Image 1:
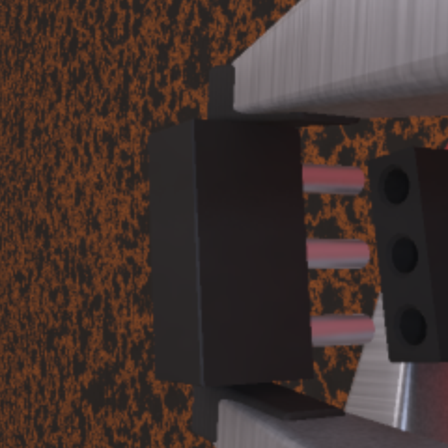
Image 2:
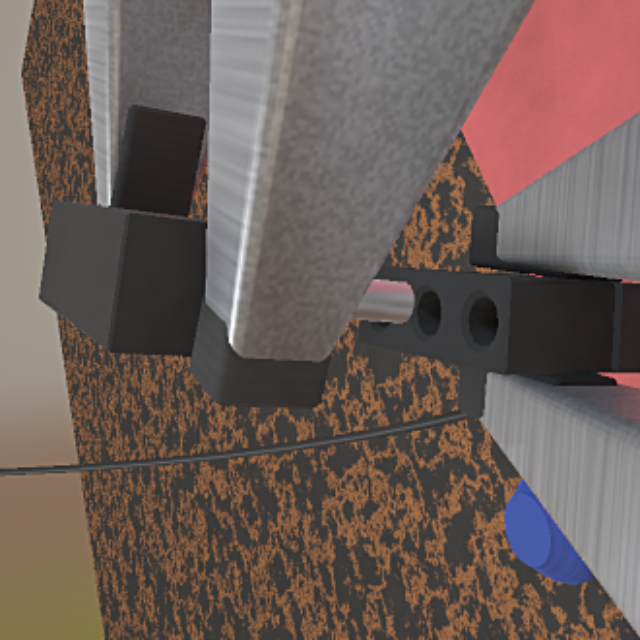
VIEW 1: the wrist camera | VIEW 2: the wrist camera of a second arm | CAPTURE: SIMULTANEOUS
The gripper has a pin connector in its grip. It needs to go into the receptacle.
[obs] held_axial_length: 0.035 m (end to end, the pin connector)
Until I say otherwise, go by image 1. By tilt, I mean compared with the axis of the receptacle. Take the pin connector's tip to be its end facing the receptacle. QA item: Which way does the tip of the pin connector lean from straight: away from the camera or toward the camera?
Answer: The tip leans 3° away from the camera.

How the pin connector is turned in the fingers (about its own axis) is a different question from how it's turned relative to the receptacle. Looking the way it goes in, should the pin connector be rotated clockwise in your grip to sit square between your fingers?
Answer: Yes

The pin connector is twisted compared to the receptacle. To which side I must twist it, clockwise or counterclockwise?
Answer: Counterclockwise

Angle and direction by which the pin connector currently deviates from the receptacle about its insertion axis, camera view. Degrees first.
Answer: 3° clockwise

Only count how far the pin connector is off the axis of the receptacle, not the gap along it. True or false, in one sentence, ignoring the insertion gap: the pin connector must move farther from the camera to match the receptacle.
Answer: True, it must move farther from the camera.

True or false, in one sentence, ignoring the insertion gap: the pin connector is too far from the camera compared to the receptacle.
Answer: False, it is not too far from the camera.
